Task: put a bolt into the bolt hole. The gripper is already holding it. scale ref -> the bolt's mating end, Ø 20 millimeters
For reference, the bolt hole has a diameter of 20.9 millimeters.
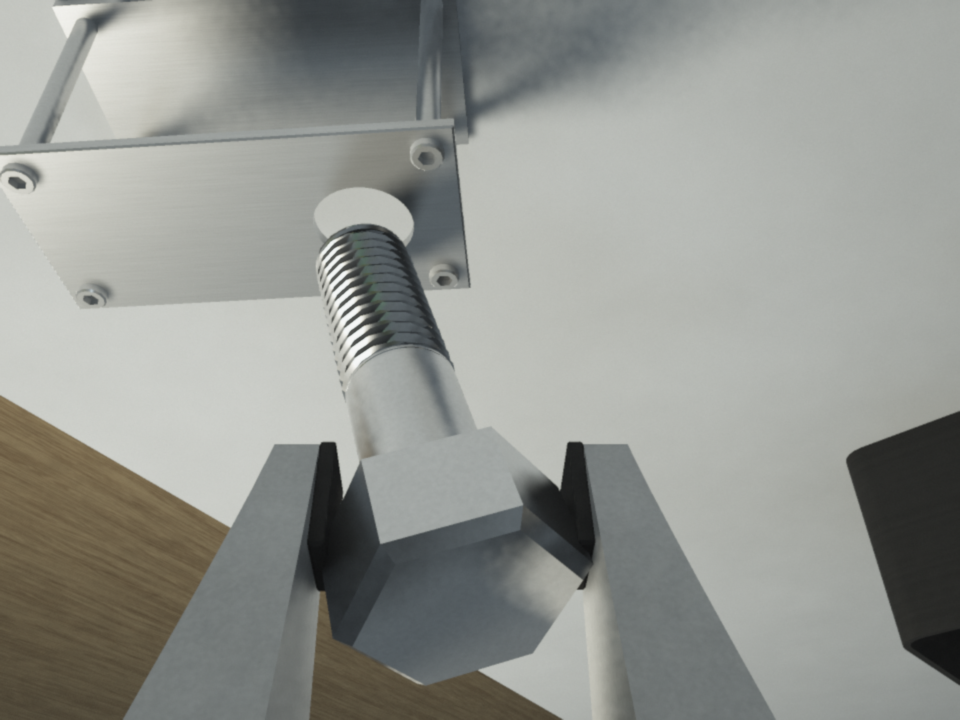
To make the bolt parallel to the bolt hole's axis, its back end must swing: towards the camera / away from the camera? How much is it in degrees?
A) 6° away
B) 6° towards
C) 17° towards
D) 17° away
D
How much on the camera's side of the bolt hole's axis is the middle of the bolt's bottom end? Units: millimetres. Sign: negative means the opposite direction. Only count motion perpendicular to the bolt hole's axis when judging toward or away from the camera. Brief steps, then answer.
Tip at (362, 263), bolt hole at (363, 225)
Gap along the axis ≈ 6.4 mm
Pushed straight in, it lands at (364, 241)
Its miss has a component of 15.7 px away from the camera
Scale that way ≈ 3.39 px/mm
Offset = 15.7 / 3.39 = 4.6 mm
Answer: -4.6
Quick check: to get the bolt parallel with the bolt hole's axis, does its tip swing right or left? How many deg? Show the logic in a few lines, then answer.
Tip at (362, 263)
50 mm back along its center line: (410, 418)
If it were straight, that would be at (344, 473)
The difference has a component of 59.0 px right
At about 5.93 px/mm, that's 59.0 / 5.93 = 9.9 mm
Its back end leans asin(9.9 / 50) = 11° that way, so its tip points left
Answer: Right, 11°
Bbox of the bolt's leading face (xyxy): [318, 224, 405, 299]
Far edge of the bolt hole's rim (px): (360, 259)
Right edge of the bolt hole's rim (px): (413, 230)
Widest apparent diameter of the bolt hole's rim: 101 px
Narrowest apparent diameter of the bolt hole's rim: 72 px
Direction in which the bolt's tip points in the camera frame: [-0.26, -0.59, 0.76]
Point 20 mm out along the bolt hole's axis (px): (357, 297)
